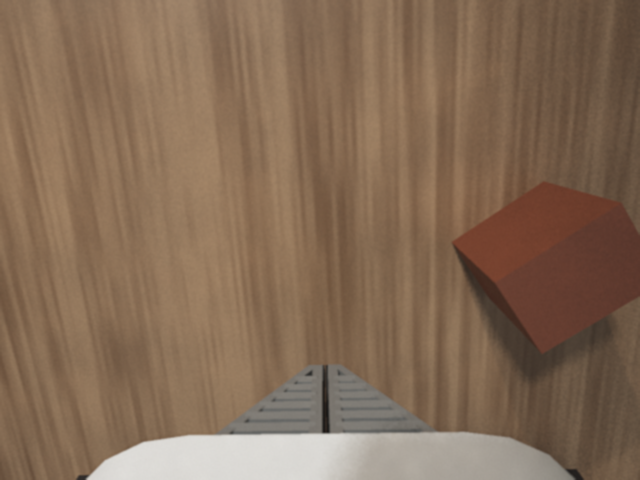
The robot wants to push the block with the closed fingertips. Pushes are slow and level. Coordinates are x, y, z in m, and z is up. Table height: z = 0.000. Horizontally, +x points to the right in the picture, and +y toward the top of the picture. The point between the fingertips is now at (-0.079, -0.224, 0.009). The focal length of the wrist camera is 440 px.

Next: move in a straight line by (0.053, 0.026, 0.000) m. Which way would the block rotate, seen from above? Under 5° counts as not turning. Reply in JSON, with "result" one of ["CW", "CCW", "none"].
{"result": "CCW"}

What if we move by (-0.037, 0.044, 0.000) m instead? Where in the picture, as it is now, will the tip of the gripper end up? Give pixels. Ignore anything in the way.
(187, 225)
